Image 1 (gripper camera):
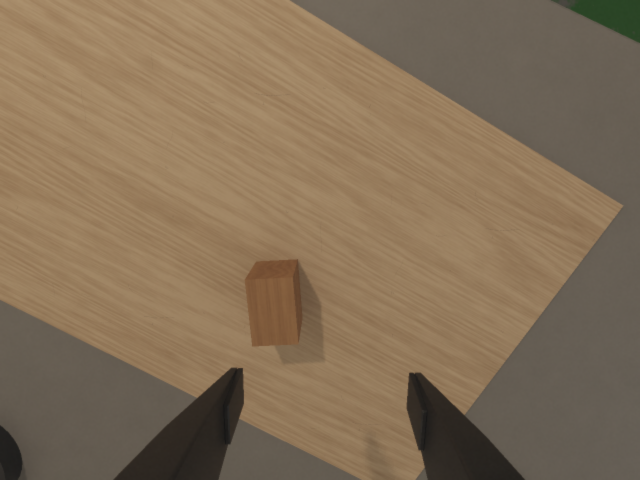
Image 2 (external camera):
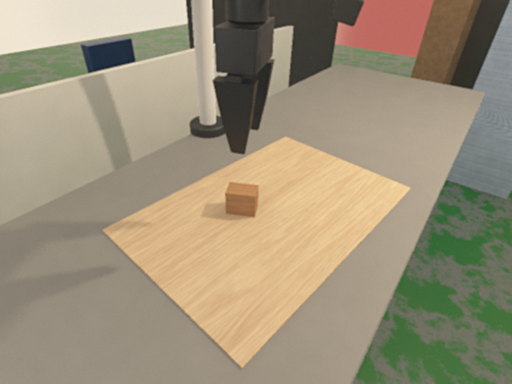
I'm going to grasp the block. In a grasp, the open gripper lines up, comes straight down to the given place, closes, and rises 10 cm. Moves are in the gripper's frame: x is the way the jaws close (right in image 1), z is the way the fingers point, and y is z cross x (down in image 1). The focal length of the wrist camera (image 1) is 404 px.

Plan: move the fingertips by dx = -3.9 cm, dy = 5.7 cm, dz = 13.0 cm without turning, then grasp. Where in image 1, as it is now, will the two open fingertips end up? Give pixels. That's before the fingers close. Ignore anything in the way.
(231, 350) and (319, 352)

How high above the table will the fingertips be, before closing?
2.1 cm

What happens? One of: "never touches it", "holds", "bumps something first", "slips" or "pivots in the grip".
never touches it

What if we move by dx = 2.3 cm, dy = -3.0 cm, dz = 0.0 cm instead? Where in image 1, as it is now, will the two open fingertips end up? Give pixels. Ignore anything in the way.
(299, 319) and (471, 323)

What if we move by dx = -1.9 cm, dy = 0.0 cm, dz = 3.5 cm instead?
(219, 343) and (354, 346)

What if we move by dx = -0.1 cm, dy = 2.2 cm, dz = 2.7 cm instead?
(254, 392) and (391, 396)

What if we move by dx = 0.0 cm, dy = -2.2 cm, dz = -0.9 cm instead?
(237, 347) and (415, 351)
